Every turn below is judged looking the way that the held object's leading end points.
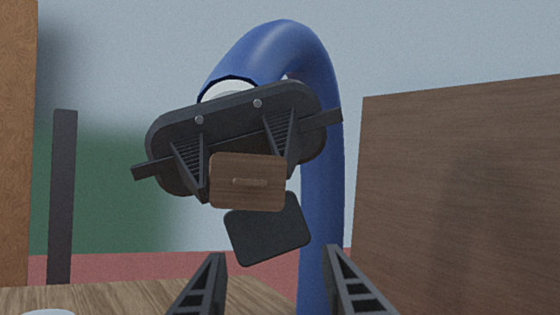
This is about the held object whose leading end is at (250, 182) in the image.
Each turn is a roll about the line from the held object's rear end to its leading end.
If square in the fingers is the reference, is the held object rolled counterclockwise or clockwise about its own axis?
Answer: counterclockwise
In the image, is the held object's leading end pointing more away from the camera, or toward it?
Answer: toward
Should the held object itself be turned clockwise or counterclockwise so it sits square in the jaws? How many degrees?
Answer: clockwise, 20°
